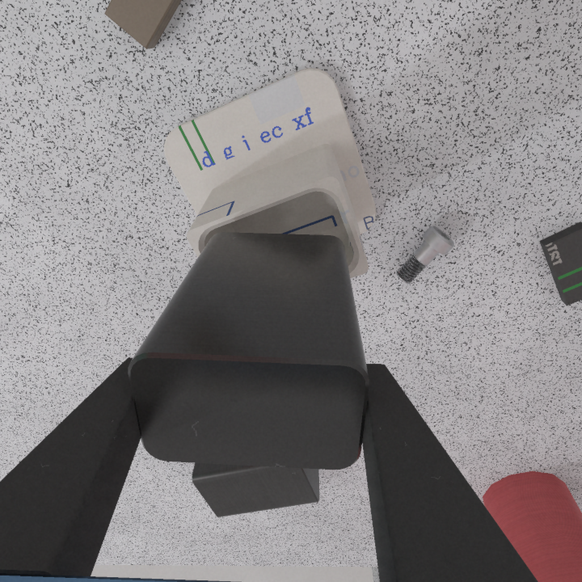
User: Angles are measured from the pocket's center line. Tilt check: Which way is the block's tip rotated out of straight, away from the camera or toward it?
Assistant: The tip is rotated 5.4° away from the camera.

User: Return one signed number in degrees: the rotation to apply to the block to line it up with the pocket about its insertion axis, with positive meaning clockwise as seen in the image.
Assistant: -22.8

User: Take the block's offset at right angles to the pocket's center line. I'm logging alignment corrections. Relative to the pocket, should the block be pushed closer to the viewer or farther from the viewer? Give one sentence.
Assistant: It should be pushed closer to the viewer.

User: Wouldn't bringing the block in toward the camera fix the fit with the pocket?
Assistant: Yes

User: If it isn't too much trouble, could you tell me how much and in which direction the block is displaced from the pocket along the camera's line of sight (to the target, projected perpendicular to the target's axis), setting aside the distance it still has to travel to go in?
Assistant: 4.1 mm away from the camera

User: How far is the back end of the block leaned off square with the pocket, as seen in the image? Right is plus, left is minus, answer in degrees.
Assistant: -1.6°

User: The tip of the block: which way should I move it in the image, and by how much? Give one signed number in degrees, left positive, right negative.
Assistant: 1.6°
